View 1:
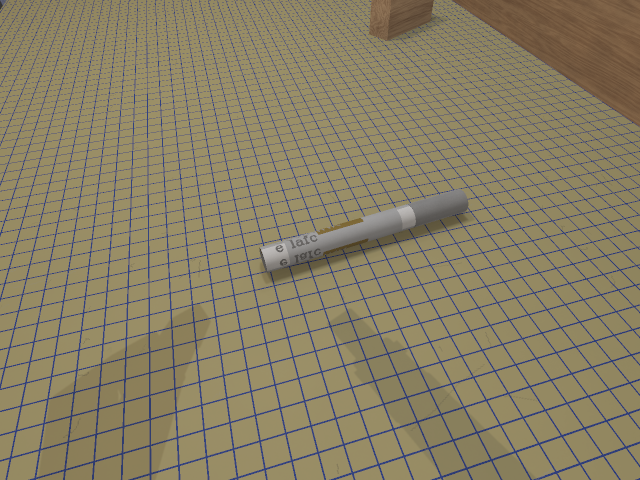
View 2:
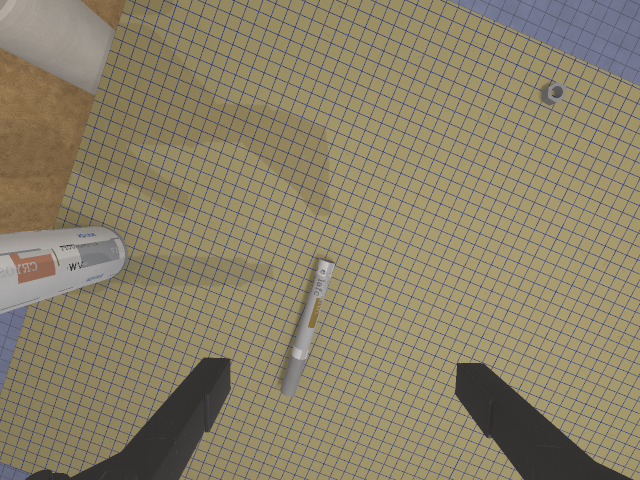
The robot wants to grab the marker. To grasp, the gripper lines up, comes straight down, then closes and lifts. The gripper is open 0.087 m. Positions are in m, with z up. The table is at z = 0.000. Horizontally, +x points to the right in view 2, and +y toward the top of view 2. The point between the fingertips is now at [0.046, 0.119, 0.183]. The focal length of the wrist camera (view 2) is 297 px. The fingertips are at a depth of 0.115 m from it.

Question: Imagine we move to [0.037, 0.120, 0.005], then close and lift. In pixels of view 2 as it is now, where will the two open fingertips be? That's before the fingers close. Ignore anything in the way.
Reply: [276, 272] and [365, 274]

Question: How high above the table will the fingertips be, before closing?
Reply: 0.005 m

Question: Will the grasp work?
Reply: Yes.

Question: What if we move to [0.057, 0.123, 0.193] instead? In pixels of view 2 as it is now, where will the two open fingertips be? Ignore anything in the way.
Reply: [253, 376] and [500, 381]

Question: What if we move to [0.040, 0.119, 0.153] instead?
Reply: [238, 340] and [416, 343]
